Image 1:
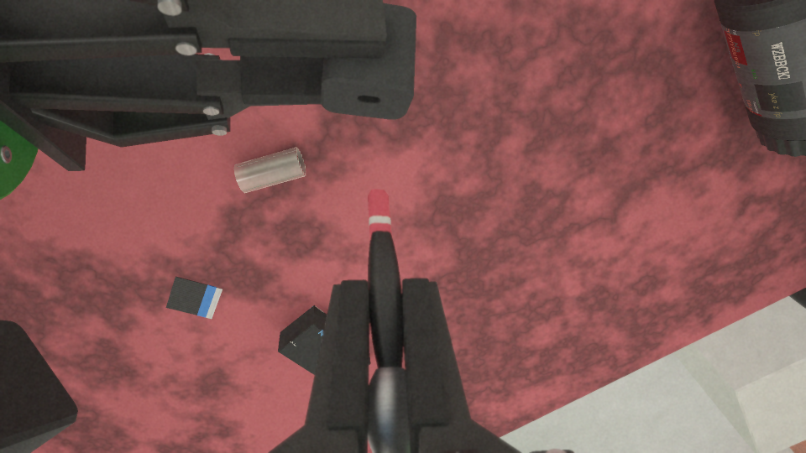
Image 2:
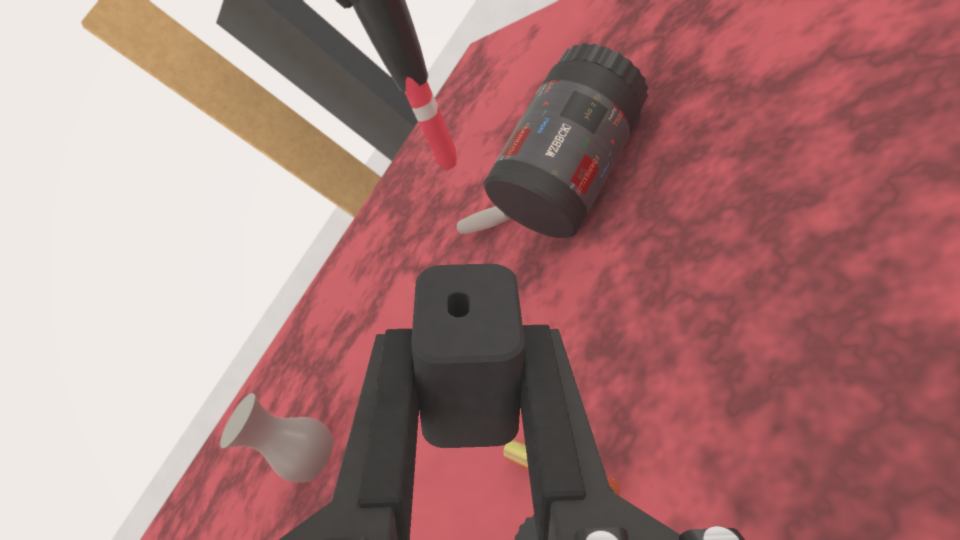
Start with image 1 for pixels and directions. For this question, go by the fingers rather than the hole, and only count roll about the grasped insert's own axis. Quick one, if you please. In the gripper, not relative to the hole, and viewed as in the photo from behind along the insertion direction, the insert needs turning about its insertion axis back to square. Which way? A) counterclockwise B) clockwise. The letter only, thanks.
A

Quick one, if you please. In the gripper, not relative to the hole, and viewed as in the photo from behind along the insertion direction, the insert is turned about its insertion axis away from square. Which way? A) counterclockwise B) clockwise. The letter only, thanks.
B

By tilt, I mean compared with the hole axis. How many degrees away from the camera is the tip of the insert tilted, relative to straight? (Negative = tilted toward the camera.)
19°

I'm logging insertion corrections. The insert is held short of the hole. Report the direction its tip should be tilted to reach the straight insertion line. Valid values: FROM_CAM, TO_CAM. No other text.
TO_CAM

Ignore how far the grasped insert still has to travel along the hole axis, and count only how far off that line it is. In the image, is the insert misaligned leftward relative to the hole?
No

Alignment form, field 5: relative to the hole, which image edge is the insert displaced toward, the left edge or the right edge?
Right edge

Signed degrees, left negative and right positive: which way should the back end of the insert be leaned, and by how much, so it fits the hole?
-5°
